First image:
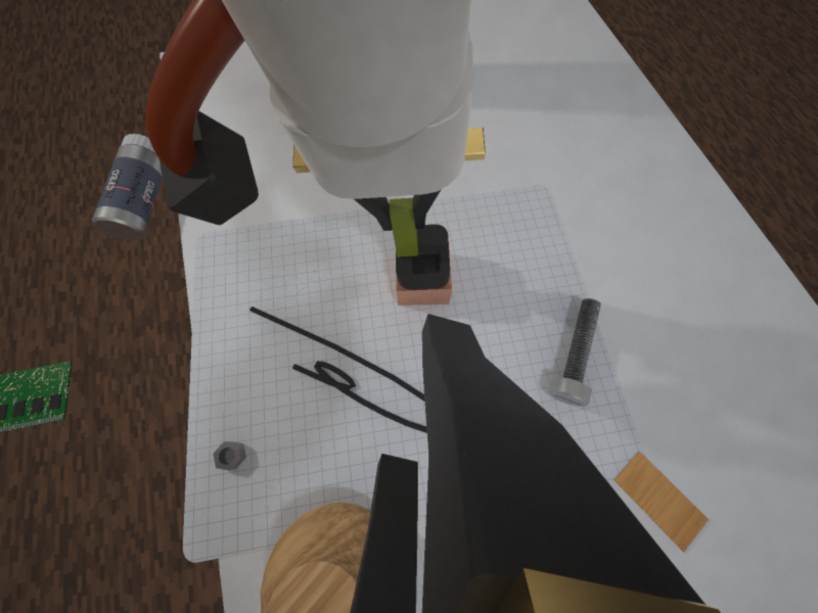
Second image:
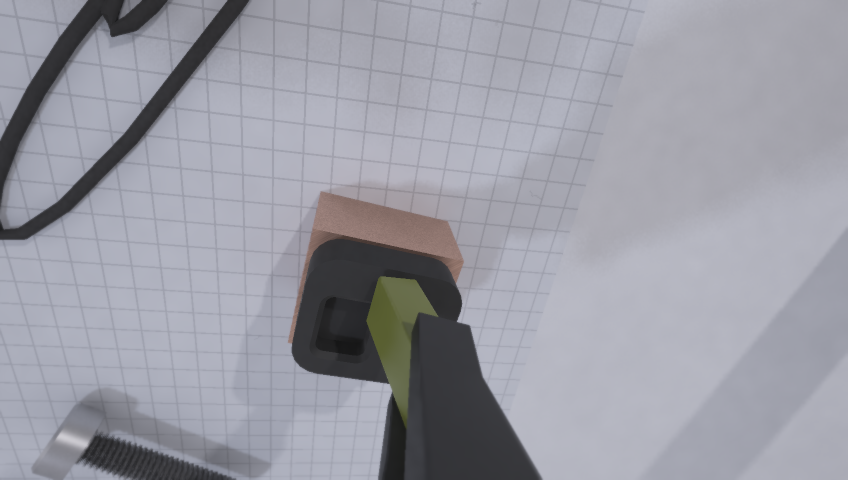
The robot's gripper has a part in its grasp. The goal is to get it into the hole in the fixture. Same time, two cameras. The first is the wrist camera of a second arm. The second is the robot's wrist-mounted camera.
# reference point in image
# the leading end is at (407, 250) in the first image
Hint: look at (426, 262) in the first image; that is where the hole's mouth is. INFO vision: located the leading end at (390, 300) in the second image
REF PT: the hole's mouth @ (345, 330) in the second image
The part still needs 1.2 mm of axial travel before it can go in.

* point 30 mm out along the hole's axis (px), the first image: (424, 243)
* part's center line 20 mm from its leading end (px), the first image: (405, 233)
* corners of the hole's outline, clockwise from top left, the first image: (413, 254), (438, 252), (439, 271), (413, 272)
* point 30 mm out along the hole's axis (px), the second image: (344, 395)
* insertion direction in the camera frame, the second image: [-0.14, -0.41, 0.90]
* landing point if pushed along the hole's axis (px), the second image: (390, 298)
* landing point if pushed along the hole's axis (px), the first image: (407, 251)
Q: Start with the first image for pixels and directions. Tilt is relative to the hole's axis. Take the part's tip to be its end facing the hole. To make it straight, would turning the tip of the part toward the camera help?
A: No
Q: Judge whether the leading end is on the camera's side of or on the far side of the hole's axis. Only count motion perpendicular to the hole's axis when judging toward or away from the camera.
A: far side
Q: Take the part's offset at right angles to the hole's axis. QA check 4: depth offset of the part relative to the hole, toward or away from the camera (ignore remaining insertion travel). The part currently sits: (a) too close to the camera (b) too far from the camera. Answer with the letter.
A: b
